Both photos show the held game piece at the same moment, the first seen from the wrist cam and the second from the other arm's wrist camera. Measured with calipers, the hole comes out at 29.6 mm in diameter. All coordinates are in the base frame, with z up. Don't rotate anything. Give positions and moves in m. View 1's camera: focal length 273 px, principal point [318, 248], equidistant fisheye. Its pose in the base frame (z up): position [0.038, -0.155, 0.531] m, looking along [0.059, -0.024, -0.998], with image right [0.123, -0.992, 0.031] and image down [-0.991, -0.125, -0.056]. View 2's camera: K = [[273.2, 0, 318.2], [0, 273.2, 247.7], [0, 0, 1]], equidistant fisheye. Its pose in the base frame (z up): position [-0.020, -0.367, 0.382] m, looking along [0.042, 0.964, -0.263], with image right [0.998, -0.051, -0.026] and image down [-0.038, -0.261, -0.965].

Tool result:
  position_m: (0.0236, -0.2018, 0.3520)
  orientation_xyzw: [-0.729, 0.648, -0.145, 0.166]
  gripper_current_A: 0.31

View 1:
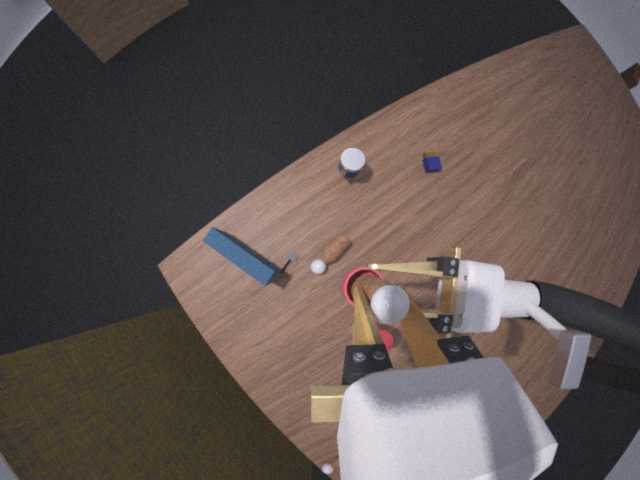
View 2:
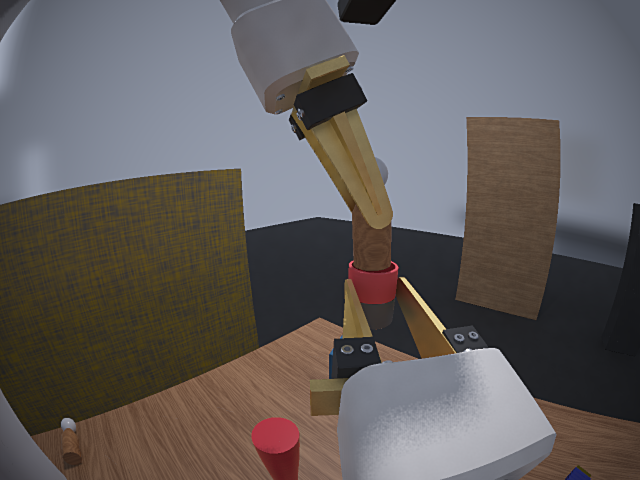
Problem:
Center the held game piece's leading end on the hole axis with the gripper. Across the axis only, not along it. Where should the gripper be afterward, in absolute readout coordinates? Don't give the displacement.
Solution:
(0.0251, -0.2004, 0.3520)
